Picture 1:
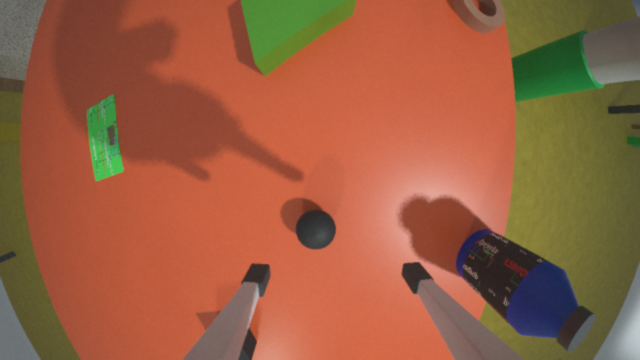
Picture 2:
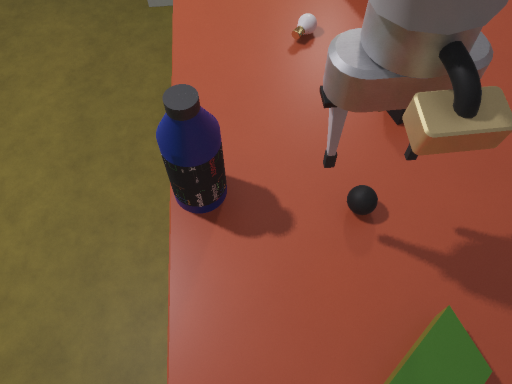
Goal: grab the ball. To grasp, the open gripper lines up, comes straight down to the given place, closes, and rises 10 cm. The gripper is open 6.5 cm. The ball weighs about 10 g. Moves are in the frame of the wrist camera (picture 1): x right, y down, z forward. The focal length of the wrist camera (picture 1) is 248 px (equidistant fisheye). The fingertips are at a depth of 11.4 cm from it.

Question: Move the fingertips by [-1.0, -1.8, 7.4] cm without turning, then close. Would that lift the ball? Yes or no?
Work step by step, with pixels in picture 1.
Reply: Open fingertips: [276, 214] and [360, 214]
Their height above the table: 2.0 cm
Way in: clear.
The fingers overlap it by 0.8 cm from their tips.
They meet a corner or a slope.
That's too steep for friction to hold.
Answer: No

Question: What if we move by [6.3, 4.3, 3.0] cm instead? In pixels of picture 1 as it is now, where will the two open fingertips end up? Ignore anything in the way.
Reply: [378, 312] and [463, 301]

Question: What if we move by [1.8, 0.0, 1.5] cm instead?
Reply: [308, 261] and [422, 257]

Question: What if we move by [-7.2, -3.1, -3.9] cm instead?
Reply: [95, 210] and [224, 222]
